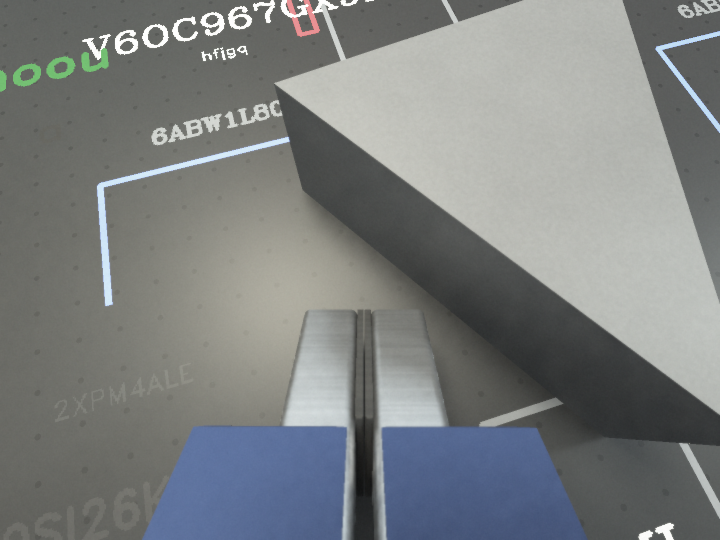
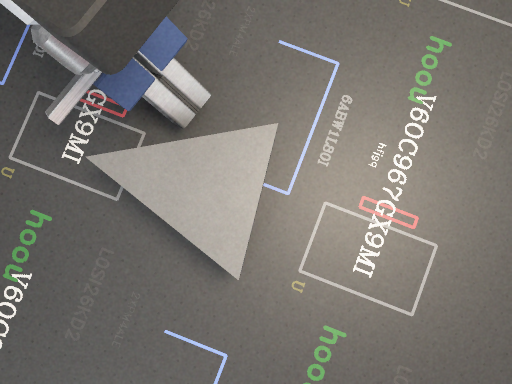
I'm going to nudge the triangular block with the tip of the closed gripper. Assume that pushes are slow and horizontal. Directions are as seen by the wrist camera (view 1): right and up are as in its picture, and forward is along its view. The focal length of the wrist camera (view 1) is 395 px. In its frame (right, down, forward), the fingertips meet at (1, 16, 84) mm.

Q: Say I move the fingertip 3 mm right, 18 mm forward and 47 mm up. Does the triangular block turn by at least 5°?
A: Yes

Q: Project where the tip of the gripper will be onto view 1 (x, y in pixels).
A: (374, 147)

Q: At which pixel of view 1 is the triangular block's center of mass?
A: (497, 185)

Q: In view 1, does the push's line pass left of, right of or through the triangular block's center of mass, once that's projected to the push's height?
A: Left of it
